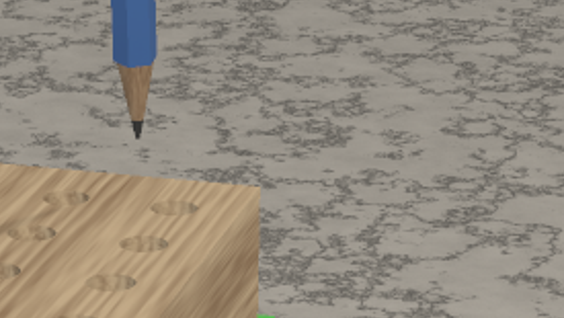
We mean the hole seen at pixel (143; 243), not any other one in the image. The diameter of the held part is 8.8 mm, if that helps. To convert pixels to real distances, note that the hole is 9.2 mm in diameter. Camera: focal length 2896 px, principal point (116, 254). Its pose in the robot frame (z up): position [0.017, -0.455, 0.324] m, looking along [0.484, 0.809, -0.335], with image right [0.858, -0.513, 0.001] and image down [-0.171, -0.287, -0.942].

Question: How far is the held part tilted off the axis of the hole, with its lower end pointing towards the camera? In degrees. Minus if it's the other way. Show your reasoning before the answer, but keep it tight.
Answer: If it were straight, the held part would be seen about 73° from end-on
It's seen about 63° from end-on
Its top leans 73 - 63 = 10° nearer to the camera, so its lower end points further from the camera
So: -10
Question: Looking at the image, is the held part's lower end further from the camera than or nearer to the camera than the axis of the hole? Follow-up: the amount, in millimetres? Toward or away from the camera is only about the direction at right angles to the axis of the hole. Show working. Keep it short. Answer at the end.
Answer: Lower end at (137, 138), hole at (143, 243)
Gap along the axis ≈ 9.6 mm
Pushed straight in, it lands at (137, 184)
Its miss has a component of 59.6 px further from the camera
Scale that way ≈ 1.66 px/mm
Offset = 59.6 / 1.66 = 35.9 mm
So: Further, 35.9 mm
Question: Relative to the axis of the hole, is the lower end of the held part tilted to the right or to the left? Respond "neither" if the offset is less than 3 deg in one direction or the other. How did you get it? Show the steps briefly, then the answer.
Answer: Lower end at (137, 138)
20 mm back along its center line: (134, 46)
If it were straight, that would be at (138, 40)
The difference has a component of 3.4 px to the left
At about 5.12 px/mm, that's 3.4 / 5.12 = 0.7 mm
Its top leans asin(0.7 / 20) = 2° that way, so its lower end points to the right
So: neither
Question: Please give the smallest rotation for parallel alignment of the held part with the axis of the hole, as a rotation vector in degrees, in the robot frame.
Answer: [-8, 7, 0]
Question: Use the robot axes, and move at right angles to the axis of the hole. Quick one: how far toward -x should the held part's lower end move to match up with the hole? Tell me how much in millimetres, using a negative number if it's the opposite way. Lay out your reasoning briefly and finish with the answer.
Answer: Move to the right ≈ 1.1 mm, along [0.85, -0.52, 0.00]
Move further from the camera ≈ -35.9 mm, along [0.52, 0.85, 0.00]
x: 1.1 × 0.85 + -35.9 × 0.52 = -17.7 mm
So: 17.7
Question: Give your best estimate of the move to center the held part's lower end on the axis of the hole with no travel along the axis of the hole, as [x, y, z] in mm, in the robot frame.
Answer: [-17.7, -31.2, 0.0]
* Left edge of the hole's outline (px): (118, 243)
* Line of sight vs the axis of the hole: 71 deg
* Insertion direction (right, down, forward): [0.00, 0.94, 0.33]
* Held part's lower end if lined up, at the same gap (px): (143, 195)
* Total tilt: 10 deg
